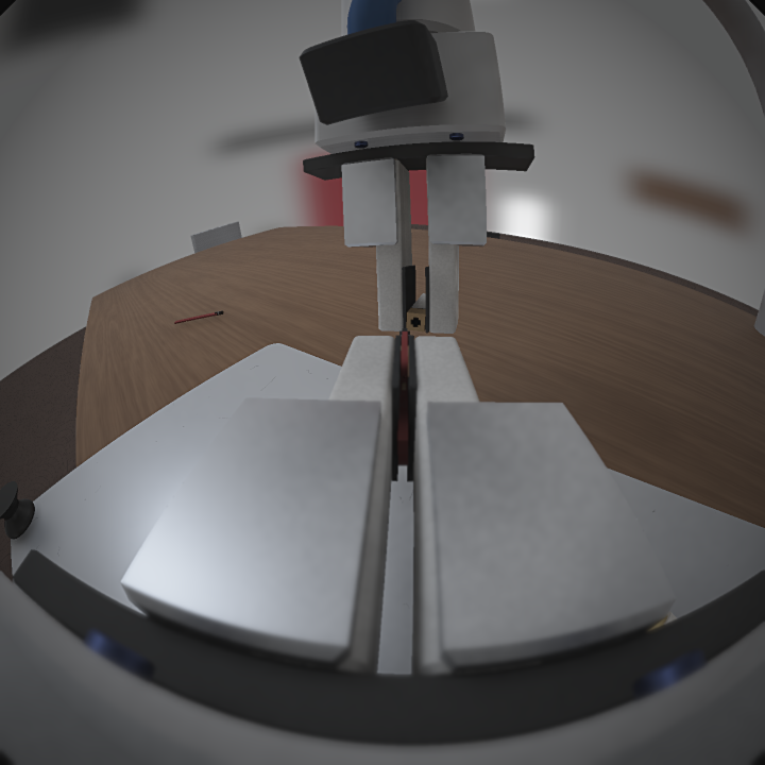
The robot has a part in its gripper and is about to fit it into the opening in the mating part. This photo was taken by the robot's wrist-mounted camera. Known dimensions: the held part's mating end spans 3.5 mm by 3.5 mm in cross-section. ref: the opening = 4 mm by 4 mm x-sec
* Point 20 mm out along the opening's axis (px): (404, 339)
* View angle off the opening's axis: 20°
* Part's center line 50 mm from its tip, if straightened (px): (351, 412)

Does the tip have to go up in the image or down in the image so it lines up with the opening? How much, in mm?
Down, 1.3 mm

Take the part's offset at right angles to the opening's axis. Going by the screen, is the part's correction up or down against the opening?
The correction is down on the screen.

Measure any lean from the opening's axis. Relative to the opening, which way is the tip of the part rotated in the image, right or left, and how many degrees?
Left, 12 degrees

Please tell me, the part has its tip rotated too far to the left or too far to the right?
Too far to the left.

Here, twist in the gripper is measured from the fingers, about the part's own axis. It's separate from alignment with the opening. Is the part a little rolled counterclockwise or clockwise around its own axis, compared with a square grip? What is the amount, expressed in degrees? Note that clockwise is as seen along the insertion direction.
Unclear from this view: somewhere between 21° clockwise and 8° counterclockwise. I'd look again from closer, or from another side.
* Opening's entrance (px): (415, 322)
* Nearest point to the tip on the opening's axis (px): (406, 336)

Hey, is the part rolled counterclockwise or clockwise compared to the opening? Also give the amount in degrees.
Unclear from this view: probably between 12° clockwise and 16° counterclockwise. A closer look or another angle would help.
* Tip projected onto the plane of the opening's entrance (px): (414, 319)
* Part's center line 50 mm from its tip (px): (403, 417)
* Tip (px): (404, 333)
